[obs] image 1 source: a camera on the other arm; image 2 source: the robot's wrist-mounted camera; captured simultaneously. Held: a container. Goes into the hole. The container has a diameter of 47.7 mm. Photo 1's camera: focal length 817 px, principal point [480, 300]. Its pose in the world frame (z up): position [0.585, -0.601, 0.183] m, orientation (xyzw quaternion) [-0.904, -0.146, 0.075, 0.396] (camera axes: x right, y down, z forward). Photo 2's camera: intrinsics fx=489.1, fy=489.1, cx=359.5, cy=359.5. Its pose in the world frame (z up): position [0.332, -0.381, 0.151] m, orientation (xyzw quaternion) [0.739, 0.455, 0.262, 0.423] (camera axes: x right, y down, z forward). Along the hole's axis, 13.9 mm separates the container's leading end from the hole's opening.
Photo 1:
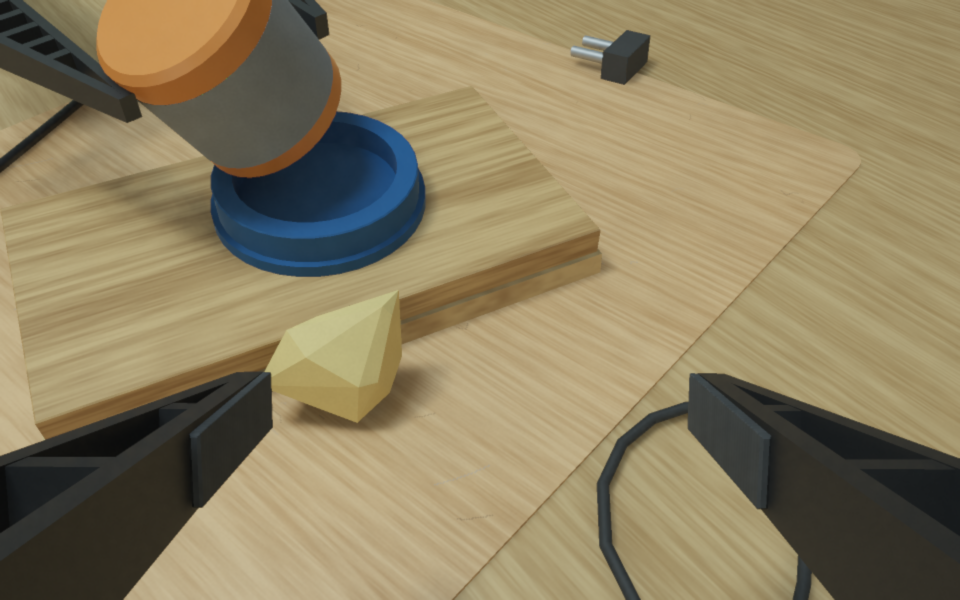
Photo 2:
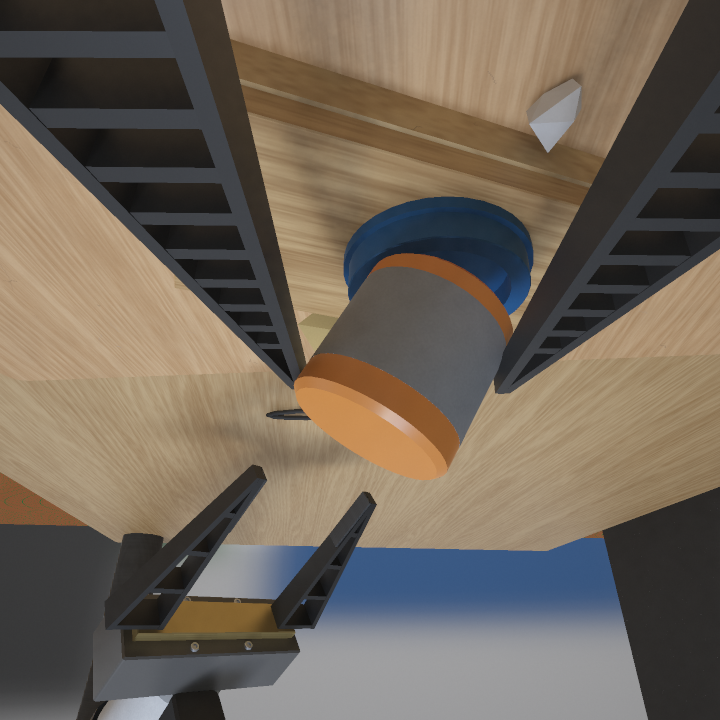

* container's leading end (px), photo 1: [274, 111]
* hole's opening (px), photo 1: [315, 168]
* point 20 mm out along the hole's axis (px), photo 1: [306, 112]
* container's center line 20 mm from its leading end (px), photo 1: [234, 70]
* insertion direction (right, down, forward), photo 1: [-0.02, 0.68, 0.73]
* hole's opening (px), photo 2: [437, 296]
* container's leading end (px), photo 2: [440, 306]
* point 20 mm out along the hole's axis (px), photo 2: [439, 346]
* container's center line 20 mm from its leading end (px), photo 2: [410, 356]
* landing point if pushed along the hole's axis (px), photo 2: [438, 270]
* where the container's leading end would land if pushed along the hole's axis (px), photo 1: [281, 149]

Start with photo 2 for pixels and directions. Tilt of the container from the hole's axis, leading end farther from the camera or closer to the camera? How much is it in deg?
6° farther

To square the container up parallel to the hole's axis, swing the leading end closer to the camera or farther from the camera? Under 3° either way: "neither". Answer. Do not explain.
closer

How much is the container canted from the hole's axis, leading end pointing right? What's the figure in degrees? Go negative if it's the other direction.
+28

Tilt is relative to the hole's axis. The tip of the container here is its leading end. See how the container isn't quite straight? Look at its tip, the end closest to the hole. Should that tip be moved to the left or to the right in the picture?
Left

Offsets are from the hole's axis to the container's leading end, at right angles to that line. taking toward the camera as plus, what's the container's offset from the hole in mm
+15.2 mm

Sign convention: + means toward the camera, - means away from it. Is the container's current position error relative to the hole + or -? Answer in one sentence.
The error is +.

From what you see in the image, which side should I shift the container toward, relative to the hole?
The left

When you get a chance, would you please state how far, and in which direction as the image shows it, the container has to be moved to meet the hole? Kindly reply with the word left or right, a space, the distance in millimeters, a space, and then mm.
left 0.8 mm
